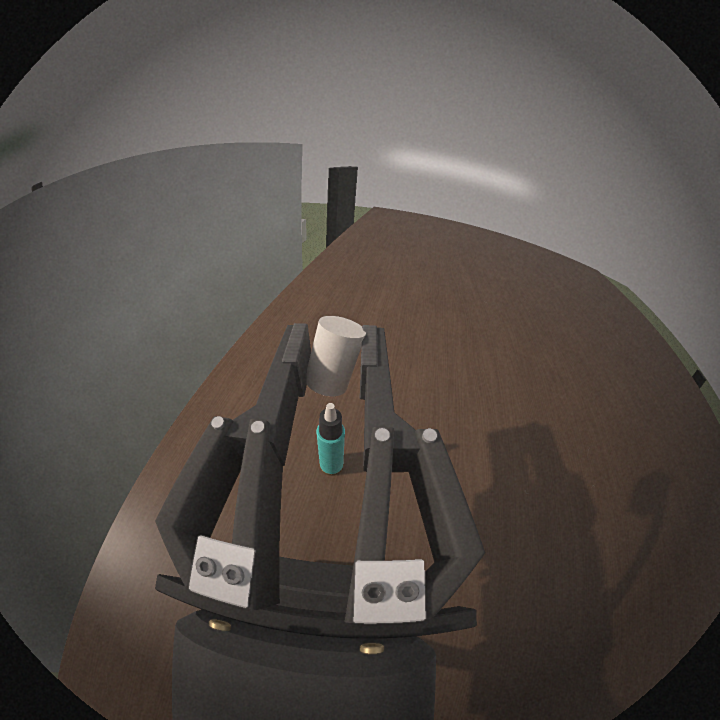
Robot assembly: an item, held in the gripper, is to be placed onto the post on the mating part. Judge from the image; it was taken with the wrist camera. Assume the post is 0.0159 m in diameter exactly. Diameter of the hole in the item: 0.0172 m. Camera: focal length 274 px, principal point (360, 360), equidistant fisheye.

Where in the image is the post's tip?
(330, 406)

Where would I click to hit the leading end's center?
(326, 382)

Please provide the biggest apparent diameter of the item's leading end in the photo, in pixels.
43

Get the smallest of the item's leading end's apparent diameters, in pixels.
24

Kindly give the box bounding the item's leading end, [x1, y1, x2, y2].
[304, 370, 347, 396]

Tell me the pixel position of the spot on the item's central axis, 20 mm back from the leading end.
(336, 347)

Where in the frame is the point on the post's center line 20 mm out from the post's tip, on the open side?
(330, 383)

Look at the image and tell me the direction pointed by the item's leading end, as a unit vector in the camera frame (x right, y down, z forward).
[-0.29, 0.84, 0.46]

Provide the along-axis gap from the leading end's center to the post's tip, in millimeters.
33

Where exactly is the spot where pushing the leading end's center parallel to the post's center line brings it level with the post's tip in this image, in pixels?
(327, 421)

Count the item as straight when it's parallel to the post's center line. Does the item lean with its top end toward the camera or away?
away

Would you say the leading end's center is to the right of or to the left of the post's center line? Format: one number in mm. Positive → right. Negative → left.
-2

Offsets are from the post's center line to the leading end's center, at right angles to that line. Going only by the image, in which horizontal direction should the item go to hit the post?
Rightward

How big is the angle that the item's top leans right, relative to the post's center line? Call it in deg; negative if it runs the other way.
13.8

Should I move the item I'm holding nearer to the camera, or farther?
I should move it farther.

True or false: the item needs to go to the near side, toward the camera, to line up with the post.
False
